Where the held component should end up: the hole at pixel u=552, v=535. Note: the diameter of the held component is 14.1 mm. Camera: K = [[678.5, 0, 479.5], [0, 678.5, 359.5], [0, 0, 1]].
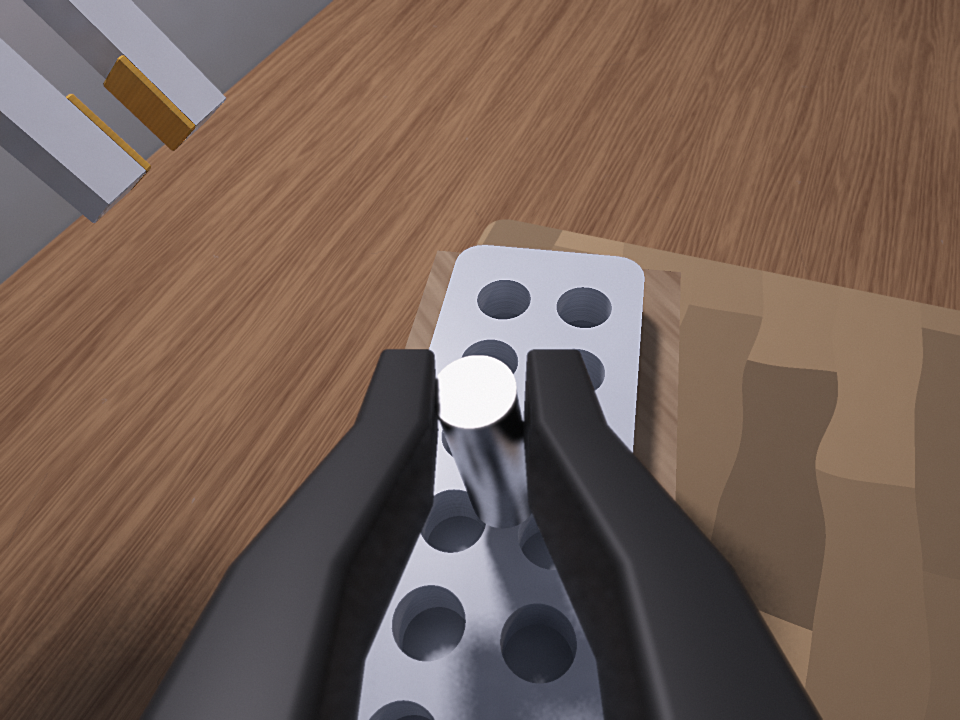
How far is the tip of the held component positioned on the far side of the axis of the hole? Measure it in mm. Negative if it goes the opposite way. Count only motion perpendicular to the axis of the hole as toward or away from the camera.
+5

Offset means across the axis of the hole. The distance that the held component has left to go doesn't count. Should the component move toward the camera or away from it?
toward

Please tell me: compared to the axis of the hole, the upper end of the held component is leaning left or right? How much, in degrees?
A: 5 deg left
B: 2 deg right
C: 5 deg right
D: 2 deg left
A

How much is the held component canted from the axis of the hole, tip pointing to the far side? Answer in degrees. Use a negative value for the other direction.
+2

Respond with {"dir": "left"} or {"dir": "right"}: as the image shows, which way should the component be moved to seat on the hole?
{"dir": "right"}

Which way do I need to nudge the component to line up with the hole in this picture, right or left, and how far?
Right, 10 mm
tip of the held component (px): [504, 496]
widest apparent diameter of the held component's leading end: 66 px
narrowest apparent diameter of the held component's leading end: 60 px
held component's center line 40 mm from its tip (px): [474, 396]
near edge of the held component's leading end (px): [504, 528]
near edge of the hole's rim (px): [554, 570]
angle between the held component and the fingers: 73 deg
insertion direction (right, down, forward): [0.06, 0.61, 0.79]
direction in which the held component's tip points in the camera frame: [0.15, 0.58, 0.80]
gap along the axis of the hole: 9 mm
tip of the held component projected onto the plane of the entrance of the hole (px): [505, 514]
